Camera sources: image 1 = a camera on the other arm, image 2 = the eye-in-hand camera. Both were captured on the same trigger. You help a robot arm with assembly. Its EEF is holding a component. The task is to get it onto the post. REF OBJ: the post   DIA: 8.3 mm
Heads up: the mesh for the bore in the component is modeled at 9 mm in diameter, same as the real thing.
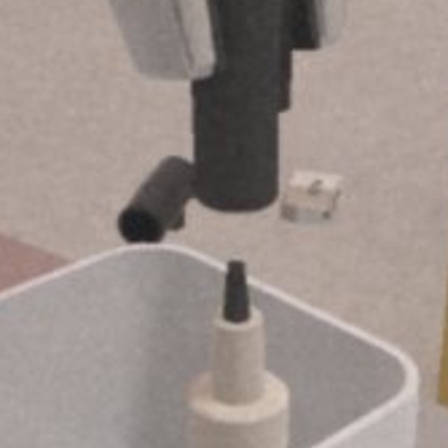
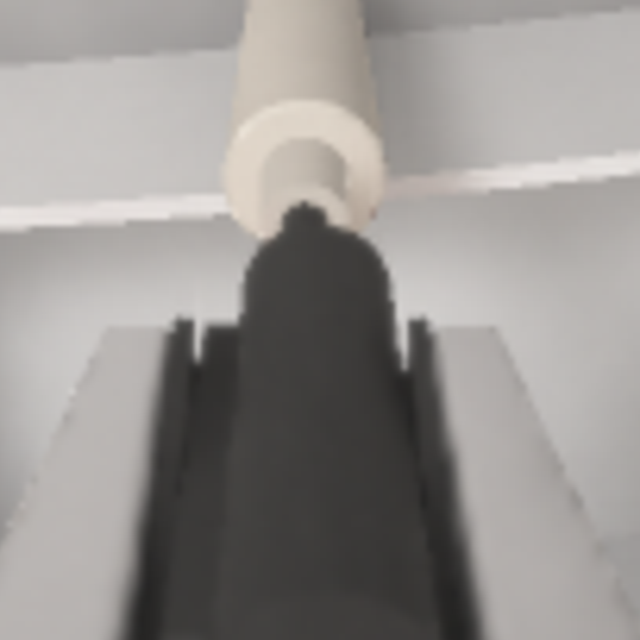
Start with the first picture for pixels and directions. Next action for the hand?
Move the component 1.6 mm to the far side. Then guide it straight on.
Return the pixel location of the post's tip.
(235, 263)
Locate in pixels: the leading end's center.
(236, 197)
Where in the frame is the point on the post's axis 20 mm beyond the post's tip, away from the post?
(233, 124)
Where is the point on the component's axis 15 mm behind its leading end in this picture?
(235, 85)
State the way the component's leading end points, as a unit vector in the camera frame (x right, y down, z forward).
[-0.04, 0.81, 0.58]
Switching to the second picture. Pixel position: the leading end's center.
(316, 291)
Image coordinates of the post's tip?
(305, 259)
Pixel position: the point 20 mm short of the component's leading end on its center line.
(319, 404)
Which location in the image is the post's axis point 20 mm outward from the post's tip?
(305, 358)
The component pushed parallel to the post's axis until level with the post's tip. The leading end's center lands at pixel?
(315, 242)
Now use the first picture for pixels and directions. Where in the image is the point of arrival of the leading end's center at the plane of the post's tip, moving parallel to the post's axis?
(237, 269)
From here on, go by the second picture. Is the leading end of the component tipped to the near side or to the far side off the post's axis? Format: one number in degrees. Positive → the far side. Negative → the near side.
0
